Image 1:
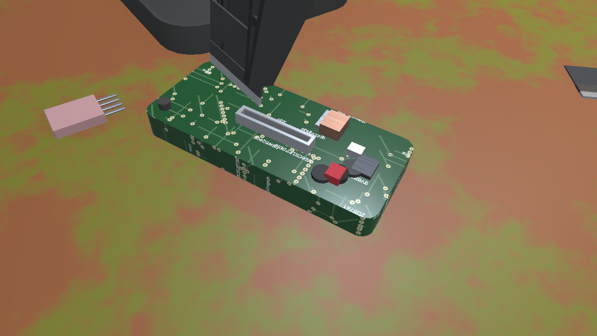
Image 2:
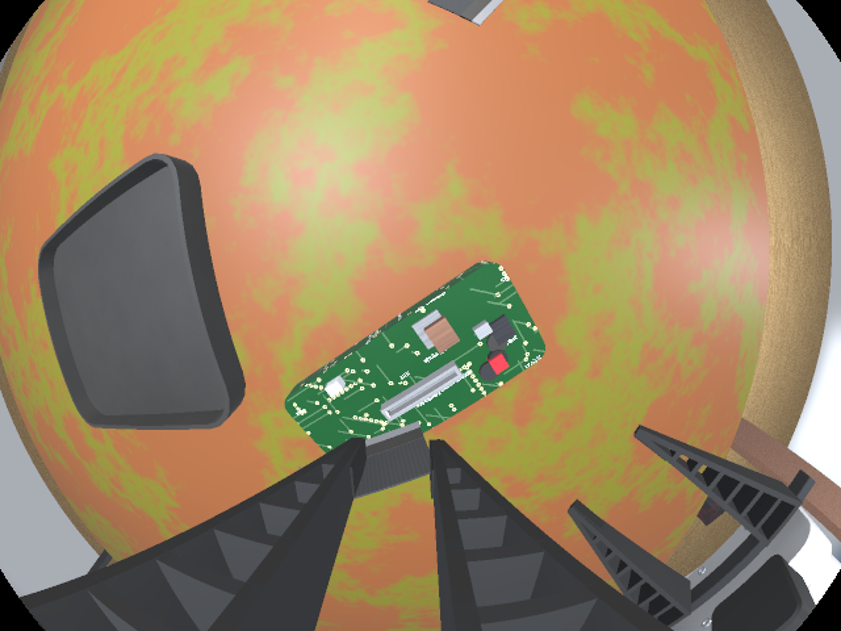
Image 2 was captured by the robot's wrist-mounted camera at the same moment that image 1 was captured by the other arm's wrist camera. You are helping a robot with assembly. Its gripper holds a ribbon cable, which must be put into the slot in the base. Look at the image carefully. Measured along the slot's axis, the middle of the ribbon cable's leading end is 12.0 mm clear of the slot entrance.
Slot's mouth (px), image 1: (274, 124)
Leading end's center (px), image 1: (234, 82)
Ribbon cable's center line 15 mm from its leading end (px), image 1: (236, 49)
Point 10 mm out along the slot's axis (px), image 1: (275, 104)
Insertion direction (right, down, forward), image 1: [-0.05, 0.66, 0.75]
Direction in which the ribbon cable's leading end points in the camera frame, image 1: [-0.16, 0.58, 0.80]
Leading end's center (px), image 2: (380, 436)
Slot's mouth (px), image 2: (421, 394)
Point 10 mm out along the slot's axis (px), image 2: (423, 408)
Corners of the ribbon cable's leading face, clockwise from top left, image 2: (342, 447), (417, 421), (418, 423), (343, 450)
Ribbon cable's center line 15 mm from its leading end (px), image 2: (383, 462)
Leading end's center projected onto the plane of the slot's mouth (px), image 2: (382, 417)
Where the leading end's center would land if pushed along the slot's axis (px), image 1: (236, 107)
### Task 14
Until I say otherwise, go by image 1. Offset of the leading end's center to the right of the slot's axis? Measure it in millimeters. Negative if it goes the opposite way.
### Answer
-14
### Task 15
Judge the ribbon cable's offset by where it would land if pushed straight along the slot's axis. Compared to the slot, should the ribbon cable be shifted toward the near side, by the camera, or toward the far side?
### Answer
Toward the near side, 10 mm.
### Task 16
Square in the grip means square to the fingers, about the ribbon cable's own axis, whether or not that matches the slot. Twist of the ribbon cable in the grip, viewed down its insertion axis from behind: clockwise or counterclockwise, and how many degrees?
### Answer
Counterclockwise 19°
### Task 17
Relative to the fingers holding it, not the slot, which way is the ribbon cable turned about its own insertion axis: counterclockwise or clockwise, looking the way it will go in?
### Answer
Counterclockwise
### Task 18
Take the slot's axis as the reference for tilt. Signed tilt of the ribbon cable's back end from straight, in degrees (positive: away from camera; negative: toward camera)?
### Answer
-6°
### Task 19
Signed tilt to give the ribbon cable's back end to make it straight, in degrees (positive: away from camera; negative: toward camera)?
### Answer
+6°
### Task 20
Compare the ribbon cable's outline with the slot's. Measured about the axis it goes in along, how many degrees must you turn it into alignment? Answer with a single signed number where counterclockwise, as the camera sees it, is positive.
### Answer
+16 degrees
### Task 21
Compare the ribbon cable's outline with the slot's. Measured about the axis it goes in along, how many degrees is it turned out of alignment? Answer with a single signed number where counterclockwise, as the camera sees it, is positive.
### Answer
-16 degrees
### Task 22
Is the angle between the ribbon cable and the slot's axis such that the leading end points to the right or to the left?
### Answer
Left
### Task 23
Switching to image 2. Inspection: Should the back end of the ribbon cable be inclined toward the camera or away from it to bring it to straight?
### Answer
The back end should be inclined 3° away from the camera.
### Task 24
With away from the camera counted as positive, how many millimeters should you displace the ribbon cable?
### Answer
-10 mm
